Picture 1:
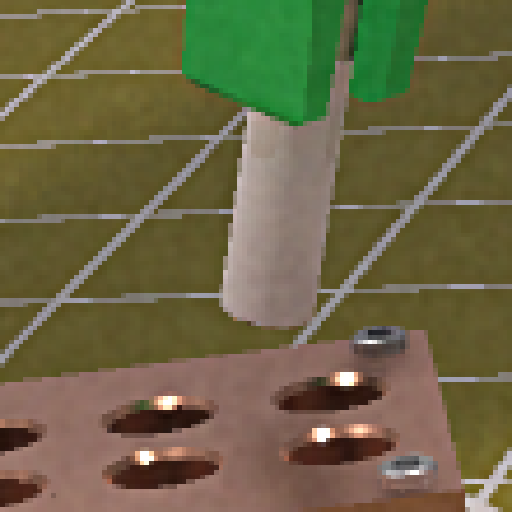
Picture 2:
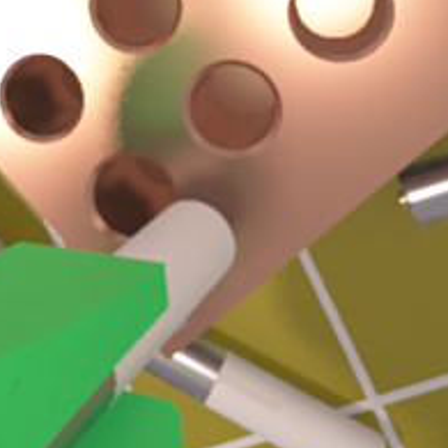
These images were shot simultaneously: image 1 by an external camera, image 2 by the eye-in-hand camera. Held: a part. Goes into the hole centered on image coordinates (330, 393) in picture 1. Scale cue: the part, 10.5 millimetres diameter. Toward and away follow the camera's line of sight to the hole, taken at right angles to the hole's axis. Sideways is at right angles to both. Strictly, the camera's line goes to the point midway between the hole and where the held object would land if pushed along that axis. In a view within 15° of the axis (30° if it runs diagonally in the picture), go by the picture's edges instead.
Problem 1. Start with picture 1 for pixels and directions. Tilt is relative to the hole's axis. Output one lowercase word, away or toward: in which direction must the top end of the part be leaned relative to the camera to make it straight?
away
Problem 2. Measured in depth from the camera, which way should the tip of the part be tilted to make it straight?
Toward the camera
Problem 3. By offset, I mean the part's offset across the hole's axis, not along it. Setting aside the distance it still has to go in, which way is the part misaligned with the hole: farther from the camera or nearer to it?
Farther
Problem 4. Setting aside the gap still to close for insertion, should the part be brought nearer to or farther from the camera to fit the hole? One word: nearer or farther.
nearer
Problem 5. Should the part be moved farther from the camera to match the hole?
No
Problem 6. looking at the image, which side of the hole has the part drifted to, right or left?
left
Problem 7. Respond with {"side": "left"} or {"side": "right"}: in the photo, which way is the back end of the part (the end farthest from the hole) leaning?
{"side": "right"}
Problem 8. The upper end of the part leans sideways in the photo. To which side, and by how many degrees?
Right, 15°
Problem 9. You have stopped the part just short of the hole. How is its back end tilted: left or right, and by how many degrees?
Right, 15°
